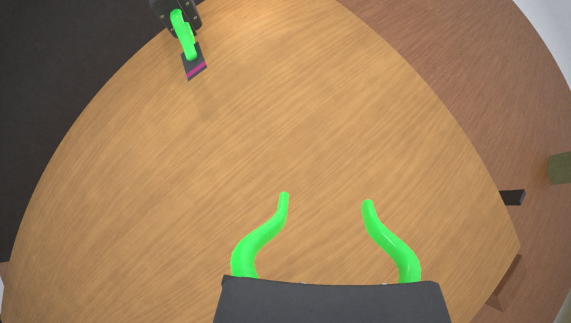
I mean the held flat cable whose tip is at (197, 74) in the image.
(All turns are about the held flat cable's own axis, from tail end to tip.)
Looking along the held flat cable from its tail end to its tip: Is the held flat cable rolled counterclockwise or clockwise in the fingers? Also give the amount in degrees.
17 deg clockwise

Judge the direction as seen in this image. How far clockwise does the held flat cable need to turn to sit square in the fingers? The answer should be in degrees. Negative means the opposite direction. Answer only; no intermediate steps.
17
